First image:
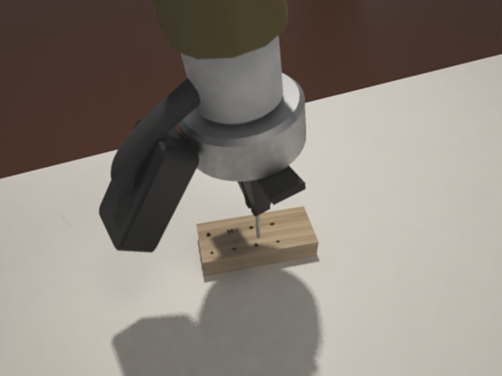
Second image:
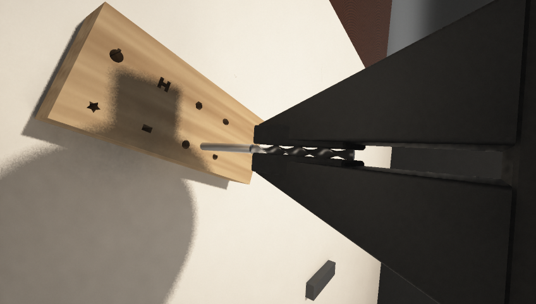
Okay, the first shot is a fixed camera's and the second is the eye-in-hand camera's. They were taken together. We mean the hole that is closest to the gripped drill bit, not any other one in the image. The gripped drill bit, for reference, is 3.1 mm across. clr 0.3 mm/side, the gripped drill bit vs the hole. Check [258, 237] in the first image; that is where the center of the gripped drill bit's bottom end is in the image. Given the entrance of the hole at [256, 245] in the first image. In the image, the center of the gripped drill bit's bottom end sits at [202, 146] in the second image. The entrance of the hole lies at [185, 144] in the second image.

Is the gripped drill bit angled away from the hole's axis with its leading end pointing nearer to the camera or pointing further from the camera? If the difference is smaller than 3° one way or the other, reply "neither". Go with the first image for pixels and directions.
neither
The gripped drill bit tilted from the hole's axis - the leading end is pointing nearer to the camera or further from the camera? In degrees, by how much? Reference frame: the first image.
nearer, 0.5°
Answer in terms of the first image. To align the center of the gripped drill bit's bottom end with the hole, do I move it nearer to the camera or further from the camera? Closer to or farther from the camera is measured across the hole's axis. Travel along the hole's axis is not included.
nearer
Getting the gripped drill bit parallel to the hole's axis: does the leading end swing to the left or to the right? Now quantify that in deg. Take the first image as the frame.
left, 1.5°
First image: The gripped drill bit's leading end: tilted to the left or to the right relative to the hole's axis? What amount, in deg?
right, 1.5°
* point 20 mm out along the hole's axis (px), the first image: [255, 227]
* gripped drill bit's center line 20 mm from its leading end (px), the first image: [257, 218]
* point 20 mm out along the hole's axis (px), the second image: [218, 147]
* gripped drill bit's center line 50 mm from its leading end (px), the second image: [317, 152]
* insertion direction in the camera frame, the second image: [-0.81, -0.06, 0.59]
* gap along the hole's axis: 8 mm
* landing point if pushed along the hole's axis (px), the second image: [190, 145]
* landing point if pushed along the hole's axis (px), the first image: [258, 244]
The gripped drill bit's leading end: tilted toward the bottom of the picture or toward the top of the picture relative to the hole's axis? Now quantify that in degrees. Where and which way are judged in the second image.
down, 1.2°
